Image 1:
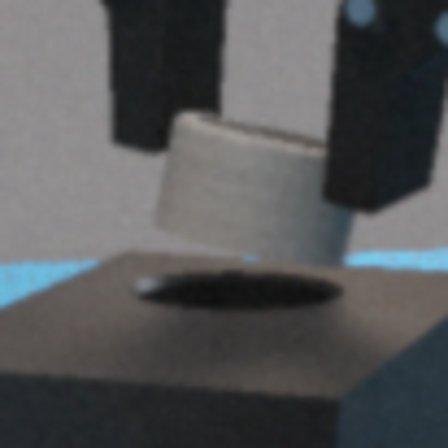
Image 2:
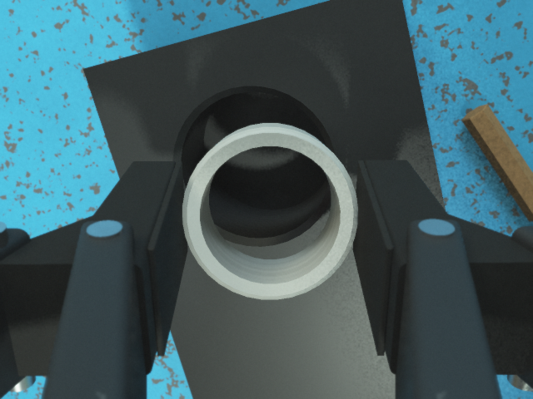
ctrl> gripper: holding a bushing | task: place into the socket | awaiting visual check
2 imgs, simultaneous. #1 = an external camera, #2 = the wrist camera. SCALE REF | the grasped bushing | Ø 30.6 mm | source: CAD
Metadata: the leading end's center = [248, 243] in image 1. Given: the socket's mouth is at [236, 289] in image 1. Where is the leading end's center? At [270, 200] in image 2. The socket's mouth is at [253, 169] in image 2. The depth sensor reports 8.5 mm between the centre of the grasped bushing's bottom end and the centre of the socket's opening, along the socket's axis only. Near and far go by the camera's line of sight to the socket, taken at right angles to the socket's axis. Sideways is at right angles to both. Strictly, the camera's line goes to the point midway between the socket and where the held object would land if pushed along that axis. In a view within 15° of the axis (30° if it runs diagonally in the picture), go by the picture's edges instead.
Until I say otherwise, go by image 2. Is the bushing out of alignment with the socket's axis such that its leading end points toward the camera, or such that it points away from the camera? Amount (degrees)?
12° away
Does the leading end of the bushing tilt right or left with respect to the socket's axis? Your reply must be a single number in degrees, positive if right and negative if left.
-3
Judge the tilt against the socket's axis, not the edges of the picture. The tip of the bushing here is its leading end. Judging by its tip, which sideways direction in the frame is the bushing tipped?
Left
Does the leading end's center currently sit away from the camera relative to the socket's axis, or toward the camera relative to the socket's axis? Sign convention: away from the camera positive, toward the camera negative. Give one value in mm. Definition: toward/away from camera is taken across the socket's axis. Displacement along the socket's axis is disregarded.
1
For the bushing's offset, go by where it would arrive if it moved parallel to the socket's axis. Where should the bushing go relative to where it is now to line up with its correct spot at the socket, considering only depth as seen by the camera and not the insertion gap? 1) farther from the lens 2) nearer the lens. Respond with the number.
2
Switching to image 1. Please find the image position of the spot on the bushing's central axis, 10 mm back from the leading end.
[262, 180]
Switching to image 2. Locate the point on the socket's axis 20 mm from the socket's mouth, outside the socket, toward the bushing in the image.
[233, 197]
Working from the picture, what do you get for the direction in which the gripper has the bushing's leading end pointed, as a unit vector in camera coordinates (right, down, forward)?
[0.01, -0.15, 0.99]
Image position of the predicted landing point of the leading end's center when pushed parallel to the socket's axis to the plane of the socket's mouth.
[276, 188]
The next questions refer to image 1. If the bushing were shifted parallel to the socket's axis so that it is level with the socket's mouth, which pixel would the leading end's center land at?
[248, 296]
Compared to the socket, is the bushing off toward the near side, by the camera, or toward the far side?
Toward the near side, 6 mm.
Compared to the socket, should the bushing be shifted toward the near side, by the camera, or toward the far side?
Toward the far side, 6 mm.
